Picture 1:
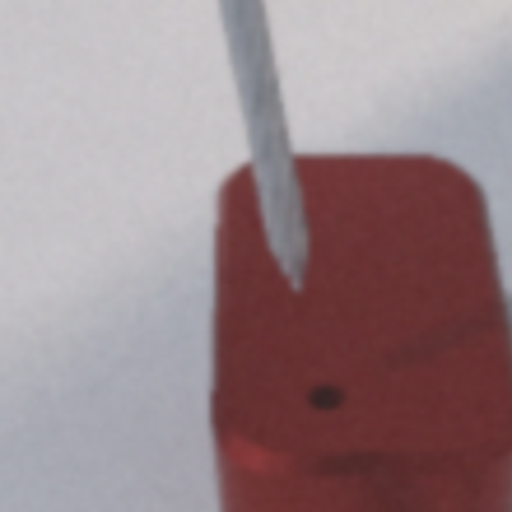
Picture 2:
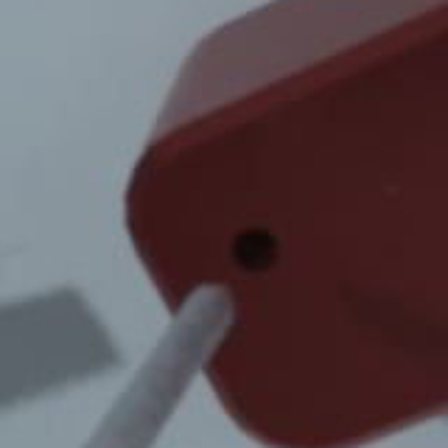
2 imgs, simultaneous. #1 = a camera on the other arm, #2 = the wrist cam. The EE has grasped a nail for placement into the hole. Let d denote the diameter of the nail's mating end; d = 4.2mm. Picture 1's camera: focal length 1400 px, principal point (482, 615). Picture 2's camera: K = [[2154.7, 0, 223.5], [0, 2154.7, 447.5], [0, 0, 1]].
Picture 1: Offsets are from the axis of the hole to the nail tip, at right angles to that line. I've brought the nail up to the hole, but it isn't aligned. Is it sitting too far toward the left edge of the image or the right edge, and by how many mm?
The left edge, 2.8 mm
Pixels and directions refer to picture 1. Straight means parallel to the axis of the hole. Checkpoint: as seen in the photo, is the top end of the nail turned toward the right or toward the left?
left
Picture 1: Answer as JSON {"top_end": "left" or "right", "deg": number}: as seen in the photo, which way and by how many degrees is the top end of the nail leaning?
{"top_end": "left", "deg": 7.6}
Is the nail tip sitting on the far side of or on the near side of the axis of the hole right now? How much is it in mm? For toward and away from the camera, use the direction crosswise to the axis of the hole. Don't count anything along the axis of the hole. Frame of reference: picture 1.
0.3 mm to the far side
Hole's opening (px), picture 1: (326, 397)
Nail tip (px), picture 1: (298, 289)
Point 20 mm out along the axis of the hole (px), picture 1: (323, 255)
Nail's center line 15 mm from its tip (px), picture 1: (274, 170)
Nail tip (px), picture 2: (224, 288)
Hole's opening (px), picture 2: (255, 250)
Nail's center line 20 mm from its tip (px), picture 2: (177, 358)
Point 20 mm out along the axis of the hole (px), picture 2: (229, 337)
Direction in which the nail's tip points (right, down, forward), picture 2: [0.19, -0.35, 0.92]
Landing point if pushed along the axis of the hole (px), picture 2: (244, 224)
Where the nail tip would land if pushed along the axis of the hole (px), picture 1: (302, 396)
